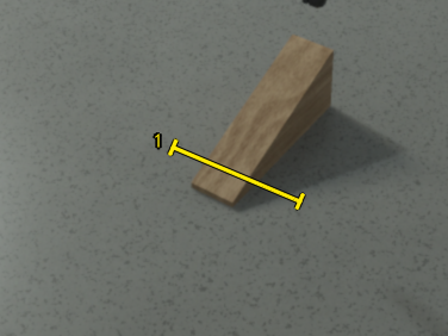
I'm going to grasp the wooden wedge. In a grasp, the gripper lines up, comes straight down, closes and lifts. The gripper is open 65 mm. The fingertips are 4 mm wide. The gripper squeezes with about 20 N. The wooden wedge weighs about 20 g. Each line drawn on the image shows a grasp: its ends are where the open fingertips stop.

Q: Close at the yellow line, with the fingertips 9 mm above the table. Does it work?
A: No.
